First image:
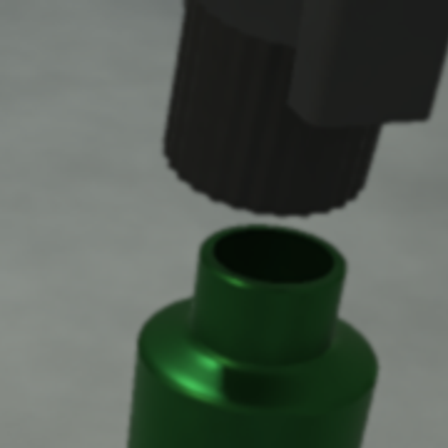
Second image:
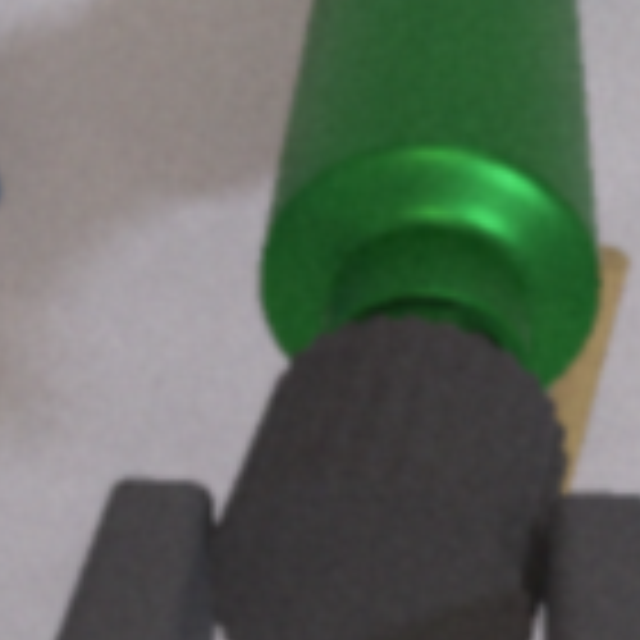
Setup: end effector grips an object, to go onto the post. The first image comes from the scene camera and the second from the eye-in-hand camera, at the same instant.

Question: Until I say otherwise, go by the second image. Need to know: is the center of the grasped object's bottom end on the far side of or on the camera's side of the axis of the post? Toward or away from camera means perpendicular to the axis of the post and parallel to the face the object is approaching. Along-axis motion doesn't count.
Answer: Camera's side
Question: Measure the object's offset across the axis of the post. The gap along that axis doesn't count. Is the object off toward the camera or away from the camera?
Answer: toward the camera
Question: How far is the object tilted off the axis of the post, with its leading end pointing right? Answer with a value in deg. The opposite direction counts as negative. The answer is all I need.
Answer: 8
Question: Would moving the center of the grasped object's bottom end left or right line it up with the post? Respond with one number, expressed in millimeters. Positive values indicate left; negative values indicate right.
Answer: 0
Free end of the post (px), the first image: (273, 255)
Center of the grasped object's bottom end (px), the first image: (264, 159)
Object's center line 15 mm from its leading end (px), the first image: (288, 54)
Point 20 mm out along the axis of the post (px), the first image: (296, 119)
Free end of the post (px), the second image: (424, 380)
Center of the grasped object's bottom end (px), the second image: (416, 442)
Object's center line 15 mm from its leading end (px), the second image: (384, 549)
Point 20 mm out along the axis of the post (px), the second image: (416, 511)
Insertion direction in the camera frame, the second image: [0.06, -0.58, 0.82]
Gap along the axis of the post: 15 mm
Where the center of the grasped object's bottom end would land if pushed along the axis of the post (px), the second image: (422, 349)
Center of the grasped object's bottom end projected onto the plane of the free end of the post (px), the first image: (249, 258)
